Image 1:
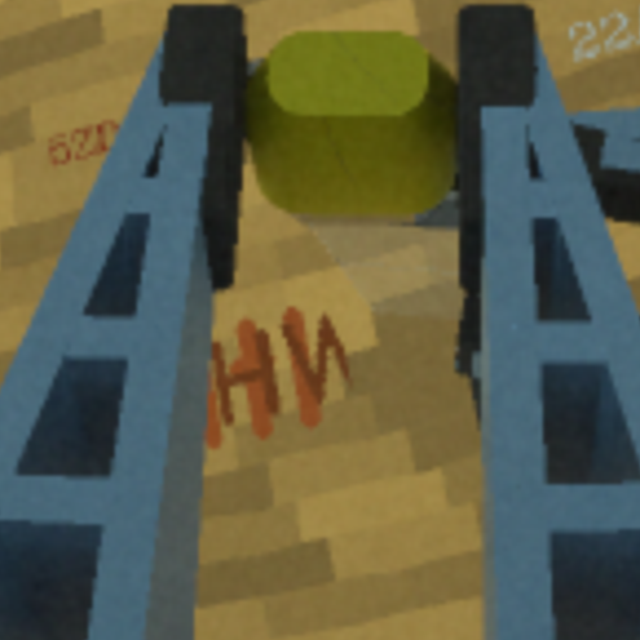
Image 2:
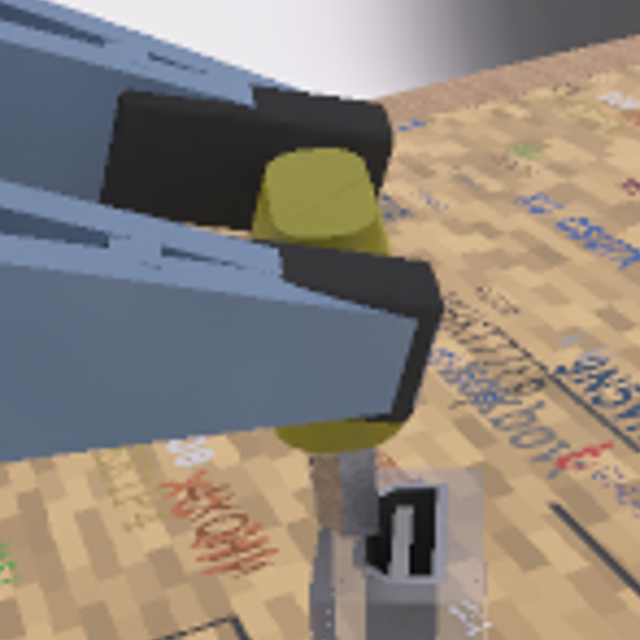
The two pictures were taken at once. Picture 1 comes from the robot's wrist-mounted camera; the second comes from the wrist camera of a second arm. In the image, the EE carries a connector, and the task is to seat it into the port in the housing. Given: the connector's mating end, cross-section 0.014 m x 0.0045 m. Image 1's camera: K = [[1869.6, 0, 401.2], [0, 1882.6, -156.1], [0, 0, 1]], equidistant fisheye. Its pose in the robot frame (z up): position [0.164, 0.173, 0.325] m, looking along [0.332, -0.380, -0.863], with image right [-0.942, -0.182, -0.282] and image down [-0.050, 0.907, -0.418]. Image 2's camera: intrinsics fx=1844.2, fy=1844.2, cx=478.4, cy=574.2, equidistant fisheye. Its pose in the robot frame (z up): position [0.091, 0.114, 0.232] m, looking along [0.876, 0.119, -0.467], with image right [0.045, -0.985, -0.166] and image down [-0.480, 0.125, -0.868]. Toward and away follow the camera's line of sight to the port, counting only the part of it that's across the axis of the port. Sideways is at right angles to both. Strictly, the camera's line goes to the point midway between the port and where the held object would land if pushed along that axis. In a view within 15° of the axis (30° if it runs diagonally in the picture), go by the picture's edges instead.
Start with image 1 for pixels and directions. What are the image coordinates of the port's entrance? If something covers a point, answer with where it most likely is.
(429, 162)
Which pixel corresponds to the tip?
(358, 202)
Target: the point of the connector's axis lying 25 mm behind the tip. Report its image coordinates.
(348, 78)
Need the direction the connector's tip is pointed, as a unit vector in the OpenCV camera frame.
[0.01, 0.54, 0.84]
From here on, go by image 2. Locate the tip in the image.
(339, 481)
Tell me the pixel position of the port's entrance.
(401, 531)
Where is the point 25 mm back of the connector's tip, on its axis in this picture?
(320, 204)
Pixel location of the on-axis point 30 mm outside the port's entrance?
(394, 144)
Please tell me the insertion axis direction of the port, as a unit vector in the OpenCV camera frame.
[0.00, 0.88, 0.48]
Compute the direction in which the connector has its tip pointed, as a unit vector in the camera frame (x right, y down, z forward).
[0.01, 0.73, 0.68]
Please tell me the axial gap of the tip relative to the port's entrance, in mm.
2 mm
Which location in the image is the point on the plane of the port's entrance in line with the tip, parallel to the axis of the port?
(339, 501)
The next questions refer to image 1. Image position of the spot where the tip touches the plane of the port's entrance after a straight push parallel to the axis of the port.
(364, 210)
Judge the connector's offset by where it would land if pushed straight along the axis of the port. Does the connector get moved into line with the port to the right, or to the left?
right
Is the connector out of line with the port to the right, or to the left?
left
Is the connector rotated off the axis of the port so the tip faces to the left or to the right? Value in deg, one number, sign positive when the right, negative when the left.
-11
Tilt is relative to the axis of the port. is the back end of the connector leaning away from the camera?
no
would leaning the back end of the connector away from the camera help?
yes
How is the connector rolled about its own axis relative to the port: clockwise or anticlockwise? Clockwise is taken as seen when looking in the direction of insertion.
Anticlockwise
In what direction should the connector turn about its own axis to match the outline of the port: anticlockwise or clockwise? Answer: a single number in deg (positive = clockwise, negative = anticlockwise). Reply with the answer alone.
10
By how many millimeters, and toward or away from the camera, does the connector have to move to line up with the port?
1 mm away from the camera.
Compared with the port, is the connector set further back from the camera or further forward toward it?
Further forward
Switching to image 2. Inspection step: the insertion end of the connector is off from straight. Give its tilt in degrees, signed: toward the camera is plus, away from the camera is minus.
-14°
